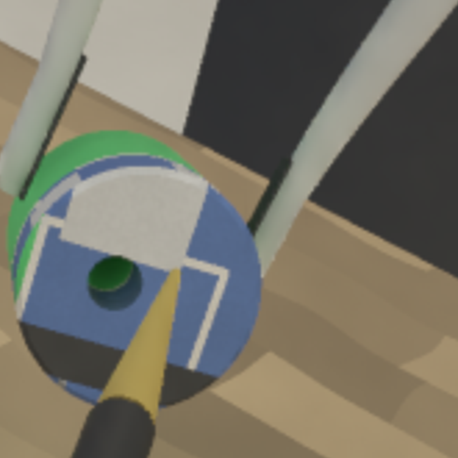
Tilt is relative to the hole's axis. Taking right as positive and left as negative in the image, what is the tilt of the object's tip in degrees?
17.9°

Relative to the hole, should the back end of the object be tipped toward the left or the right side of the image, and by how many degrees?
Toward the right side, 17.9 degrees

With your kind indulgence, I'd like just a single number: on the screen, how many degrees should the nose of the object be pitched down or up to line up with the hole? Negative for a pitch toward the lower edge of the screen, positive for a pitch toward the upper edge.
-16.0°

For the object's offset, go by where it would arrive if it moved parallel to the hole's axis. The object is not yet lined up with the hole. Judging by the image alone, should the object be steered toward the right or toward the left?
Toward the left

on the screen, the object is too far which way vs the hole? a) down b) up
b

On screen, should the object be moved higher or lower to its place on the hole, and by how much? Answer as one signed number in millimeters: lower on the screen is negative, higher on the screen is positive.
-5 mm

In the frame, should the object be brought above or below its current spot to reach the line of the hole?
Below
